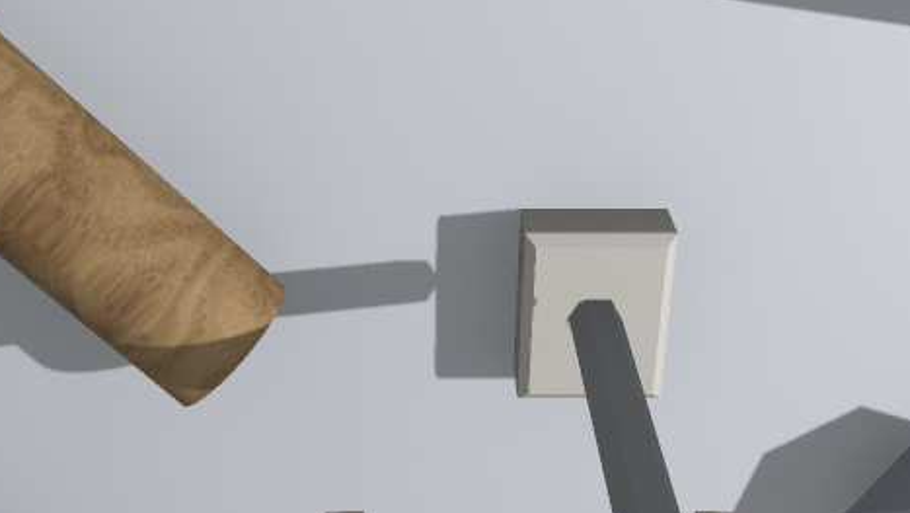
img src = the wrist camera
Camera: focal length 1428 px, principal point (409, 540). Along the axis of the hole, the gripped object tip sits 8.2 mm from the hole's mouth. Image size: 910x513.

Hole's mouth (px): (591, 322)
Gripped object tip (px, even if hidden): (595, 319)
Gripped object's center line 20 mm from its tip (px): (613, 389)
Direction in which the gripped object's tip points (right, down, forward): [0.00, -0.55, 0.84]
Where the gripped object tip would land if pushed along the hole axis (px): (589, 294)
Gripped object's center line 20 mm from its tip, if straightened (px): (613, 389)
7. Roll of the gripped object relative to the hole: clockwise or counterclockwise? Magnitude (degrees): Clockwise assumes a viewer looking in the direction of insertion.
0 degrees
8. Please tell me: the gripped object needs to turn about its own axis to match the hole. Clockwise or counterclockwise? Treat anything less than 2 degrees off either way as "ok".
ok
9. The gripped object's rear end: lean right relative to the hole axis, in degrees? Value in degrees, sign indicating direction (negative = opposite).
0
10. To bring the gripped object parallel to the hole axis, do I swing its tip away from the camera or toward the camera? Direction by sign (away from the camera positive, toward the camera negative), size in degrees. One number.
0
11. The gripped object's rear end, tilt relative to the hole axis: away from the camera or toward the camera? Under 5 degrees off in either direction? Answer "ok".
ok
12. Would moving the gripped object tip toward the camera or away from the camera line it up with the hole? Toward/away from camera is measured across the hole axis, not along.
Away
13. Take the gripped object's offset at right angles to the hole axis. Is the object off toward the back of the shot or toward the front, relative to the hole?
Toward the front
